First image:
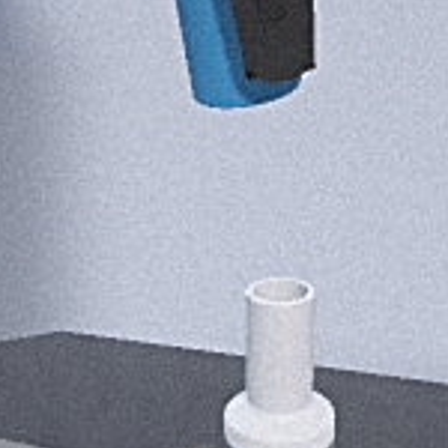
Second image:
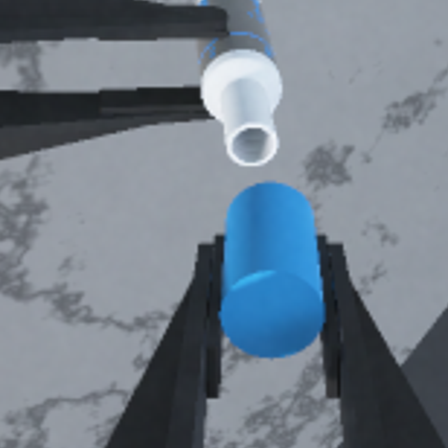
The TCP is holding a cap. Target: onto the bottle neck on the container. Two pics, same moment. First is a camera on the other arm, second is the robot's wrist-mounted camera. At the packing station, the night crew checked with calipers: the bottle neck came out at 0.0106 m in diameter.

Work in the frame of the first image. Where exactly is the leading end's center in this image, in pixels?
[247, 89]
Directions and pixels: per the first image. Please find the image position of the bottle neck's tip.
[280, 290]
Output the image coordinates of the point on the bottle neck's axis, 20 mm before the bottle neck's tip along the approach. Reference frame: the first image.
[281, 162]
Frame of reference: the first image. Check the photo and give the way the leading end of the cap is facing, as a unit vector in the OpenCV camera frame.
[0.13, 0.83, 0.53]
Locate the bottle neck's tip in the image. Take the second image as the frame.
[252, 145]
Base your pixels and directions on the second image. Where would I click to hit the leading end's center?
[270, 220]
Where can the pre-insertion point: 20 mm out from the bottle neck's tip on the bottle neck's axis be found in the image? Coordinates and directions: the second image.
[263, 205]
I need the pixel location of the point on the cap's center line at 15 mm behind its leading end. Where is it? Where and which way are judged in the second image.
[271, 269]
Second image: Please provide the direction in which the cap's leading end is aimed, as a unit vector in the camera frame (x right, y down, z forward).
[0.00, -0.35, 0.94]
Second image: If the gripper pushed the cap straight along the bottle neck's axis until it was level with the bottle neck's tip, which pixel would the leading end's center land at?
[251, 125]
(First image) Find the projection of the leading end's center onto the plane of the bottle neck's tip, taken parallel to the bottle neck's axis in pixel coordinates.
[249, 291]
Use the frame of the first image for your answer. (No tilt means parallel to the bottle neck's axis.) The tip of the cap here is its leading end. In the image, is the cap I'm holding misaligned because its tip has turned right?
Yes
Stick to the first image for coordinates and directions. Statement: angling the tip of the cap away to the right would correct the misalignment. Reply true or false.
false
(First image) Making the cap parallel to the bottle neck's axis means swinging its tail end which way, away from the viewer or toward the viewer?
away
